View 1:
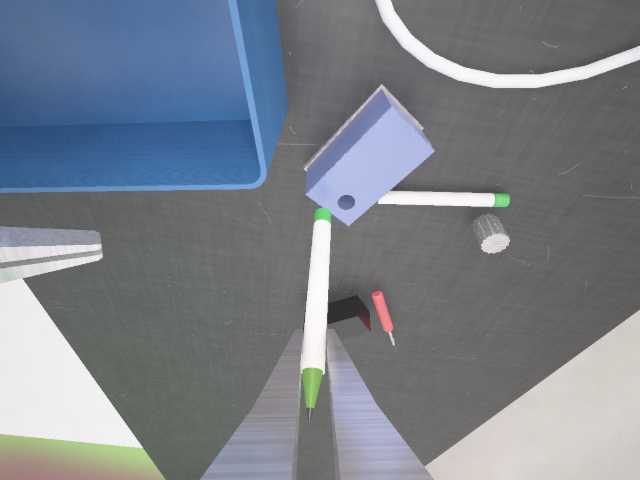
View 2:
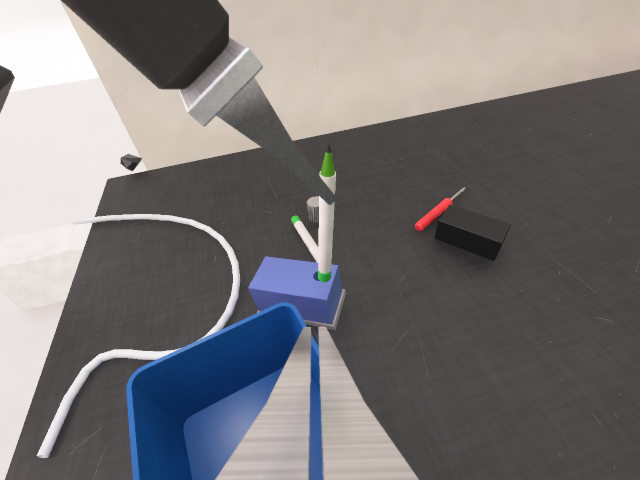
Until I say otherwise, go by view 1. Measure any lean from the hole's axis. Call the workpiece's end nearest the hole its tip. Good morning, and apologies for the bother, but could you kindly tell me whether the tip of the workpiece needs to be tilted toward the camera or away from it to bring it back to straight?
Away
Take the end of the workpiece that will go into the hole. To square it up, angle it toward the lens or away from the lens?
Away from the lens
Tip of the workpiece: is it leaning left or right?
Right.
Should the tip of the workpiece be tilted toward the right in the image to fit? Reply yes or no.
no
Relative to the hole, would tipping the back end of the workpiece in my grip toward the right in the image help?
Yes
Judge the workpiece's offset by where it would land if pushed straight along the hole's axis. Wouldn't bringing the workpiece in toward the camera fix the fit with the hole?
No
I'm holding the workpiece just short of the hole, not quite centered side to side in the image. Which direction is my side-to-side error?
Leftward.
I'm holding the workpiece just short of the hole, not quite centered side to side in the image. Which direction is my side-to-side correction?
Rightward.
